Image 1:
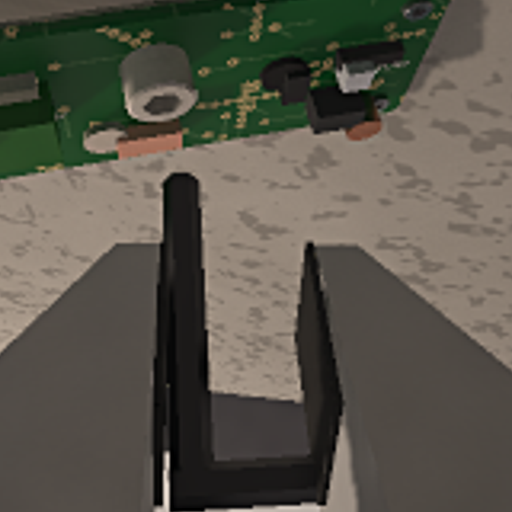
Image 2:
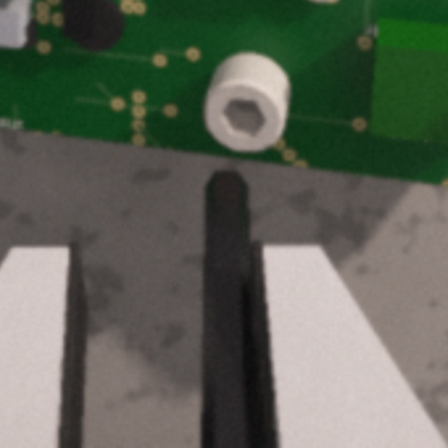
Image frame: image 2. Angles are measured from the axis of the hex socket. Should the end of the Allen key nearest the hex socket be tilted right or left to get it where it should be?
right

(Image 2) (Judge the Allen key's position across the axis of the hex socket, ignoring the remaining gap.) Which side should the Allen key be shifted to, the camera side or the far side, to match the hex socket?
The camera side, 1 mm.
